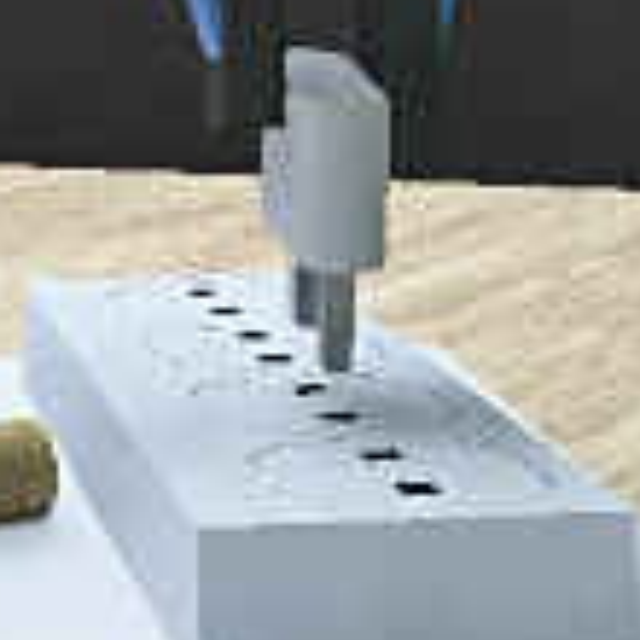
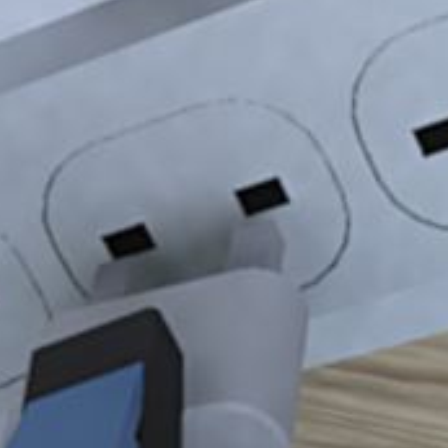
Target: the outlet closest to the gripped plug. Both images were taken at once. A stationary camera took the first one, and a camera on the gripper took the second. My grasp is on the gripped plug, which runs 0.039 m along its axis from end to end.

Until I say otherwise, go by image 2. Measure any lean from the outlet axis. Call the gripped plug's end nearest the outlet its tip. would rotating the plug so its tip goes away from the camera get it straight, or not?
yes
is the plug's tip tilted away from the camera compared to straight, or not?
no
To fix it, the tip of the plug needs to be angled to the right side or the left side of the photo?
It needs to be angled to the left side.
